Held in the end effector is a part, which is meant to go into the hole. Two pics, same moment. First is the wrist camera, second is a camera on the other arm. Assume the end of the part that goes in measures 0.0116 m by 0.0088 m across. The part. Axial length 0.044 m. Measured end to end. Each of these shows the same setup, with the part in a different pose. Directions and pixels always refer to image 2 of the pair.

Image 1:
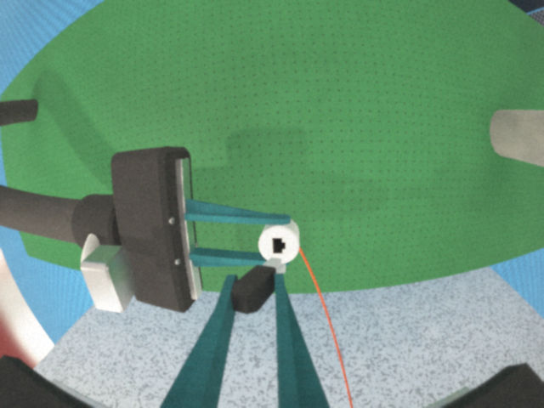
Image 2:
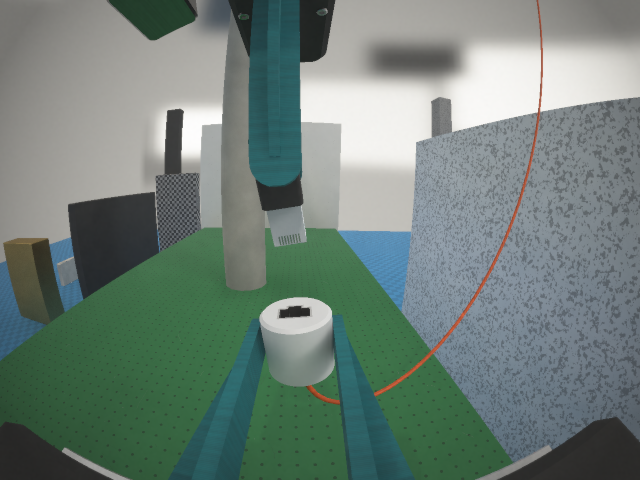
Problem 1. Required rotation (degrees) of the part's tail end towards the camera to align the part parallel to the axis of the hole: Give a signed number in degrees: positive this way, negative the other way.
-16
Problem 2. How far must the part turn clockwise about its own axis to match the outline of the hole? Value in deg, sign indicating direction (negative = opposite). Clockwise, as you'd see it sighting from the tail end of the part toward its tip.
0
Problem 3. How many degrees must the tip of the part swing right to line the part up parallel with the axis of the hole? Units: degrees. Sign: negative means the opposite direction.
-6
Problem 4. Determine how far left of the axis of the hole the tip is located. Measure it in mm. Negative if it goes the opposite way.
-1.3
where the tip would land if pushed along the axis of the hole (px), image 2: (297, 310)

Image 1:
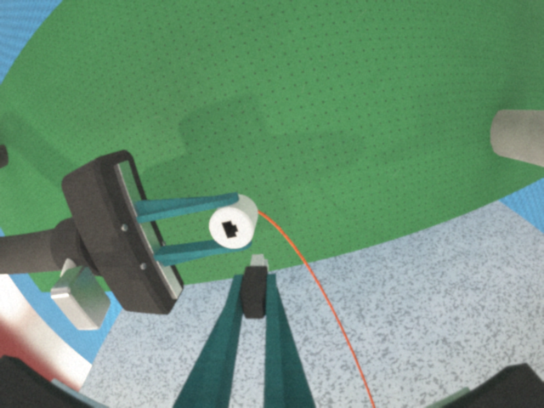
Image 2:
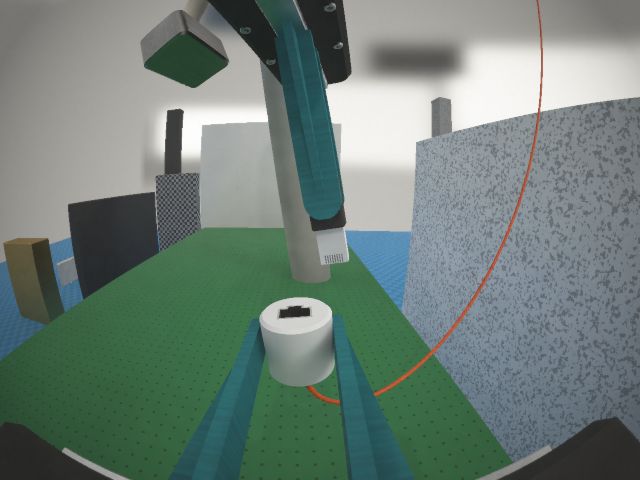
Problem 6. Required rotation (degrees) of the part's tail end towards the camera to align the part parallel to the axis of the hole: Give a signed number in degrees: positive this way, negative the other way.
5
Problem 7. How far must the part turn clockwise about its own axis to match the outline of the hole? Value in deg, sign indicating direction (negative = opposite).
-12
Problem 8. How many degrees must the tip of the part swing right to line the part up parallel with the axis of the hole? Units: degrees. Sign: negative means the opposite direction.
-6
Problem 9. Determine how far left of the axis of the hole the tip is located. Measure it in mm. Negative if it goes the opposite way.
-18.3
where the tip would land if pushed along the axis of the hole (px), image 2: (336, 292)

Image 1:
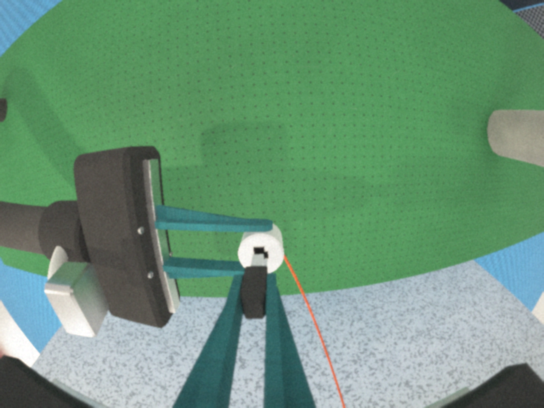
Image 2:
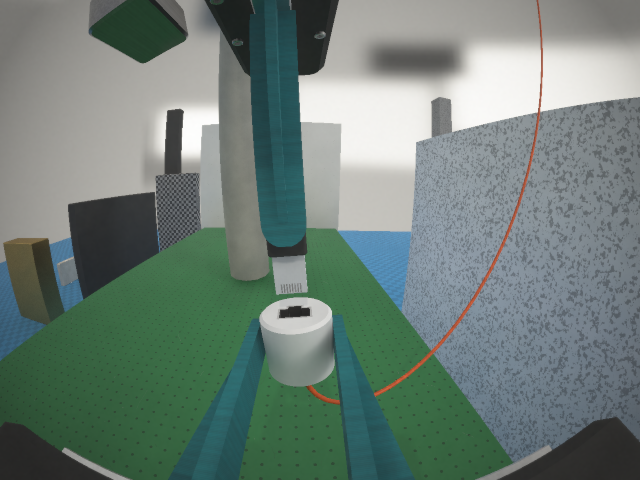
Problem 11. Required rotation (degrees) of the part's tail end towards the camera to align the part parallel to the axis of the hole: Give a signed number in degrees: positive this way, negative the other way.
0
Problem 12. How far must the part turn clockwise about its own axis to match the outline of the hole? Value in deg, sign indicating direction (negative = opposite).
0
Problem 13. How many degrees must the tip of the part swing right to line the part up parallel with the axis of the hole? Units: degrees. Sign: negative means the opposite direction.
0
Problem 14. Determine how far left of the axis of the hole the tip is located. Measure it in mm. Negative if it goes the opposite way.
0.0
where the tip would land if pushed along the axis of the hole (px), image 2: (294, 312)
